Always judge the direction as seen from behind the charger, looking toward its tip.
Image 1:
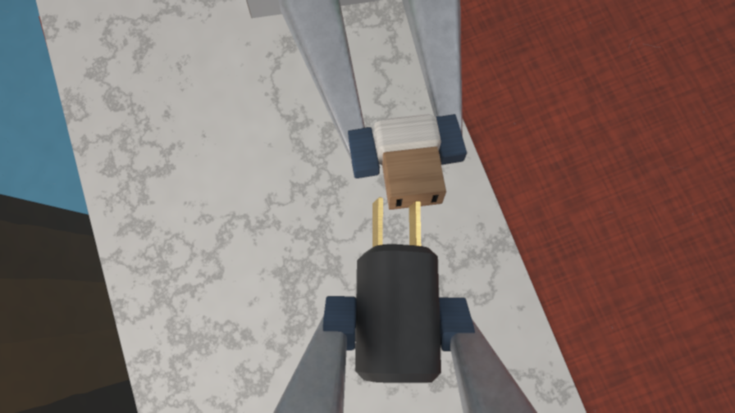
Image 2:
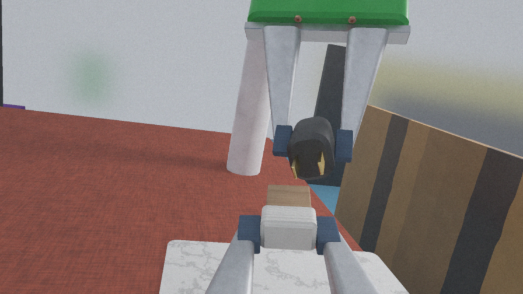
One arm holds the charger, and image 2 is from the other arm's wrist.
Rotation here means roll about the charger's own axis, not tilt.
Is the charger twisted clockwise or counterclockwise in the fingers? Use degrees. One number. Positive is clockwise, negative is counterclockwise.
16
